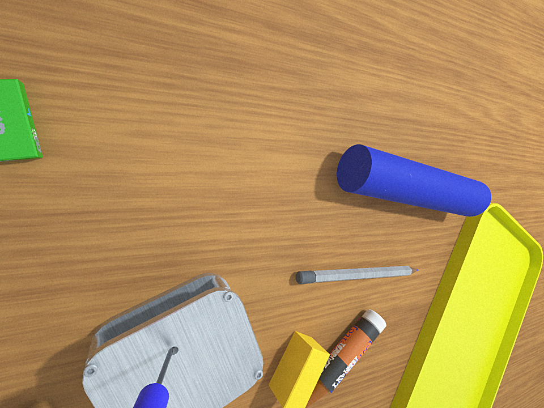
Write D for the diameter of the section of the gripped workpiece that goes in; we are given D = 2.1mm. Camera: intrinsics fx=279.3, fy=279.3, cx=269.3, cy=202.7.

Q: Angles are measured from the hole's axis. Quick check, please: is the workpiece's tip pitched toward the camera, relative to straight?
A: No
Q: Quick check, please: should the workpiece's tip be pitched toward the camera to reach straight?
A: Yes
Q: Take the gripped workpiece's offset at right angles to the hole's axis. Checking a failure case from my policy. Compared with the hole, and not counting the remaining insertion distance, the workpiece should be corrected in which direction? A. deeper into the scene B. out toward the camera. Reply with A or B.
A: A
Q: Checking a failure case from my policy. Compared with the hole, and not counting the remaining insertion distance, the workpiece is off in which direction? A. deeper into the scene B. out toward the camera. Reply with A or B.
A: B
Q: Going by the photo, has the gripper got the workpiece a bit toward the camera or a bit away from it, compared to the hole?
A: A bit toward the camera, 1.8 mm.
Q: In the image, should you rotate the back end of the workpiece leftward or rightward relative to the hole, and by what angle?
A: Rightward, 15°
